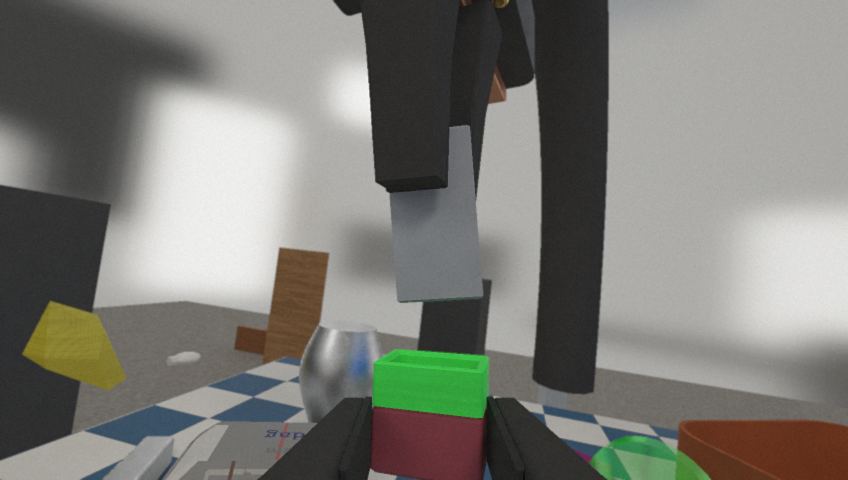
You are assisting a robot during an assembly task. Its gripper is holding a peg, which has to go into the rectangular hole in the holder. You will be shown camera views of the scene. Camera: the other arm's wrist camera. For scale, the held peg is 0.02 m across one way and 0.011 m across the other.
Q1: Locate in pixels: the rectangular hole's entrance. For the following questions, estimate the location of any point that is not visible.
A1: (433, 358)
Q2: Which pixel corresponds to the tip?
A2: (441, 297)
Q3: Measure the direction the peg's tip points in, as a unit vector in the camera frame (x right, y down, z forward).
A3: [0.08, 1.00, -0.02]
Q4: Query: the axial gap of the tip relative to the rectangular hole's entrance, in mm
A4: 14
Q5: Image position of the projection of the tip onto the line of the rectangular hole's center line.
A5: (434, 298)
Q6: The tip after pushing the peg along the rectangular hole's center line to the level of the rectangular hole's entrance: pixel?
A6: (440, 356)
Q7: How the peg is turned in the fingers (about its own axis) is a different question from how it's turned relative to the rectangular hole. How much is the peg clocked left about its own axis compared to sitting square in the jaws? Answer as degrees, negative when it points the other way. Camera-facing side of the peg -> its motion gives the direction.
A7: -16
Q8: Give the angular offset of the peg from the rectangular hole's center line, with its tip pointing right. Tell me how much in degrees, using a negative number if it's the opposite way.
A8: 5
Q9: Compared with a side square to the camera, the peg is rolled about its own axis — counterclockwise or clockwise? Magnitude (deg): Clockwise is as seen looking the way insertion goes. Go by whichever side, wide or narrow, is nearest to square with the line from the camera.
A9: 6 degrees clockwise
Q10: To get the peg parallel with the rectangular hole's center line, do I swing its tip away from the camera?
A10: no
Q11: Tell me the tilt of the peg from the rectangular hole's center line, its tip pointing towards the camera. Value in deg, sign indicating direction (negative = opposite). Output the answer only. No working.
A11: -4
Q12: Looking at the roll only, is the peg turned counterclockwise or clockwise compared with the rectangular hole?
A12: counterclockwise
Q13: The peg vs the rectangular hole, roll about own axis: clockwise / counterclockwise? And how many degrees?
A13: 7 degrees counterclockwise
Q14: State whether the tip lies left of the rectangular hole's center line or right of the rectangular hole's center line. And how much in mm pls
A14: 2 mm right
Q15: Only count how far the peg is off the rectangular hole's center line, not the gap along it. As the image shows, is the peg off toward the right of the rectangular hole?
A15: Yes
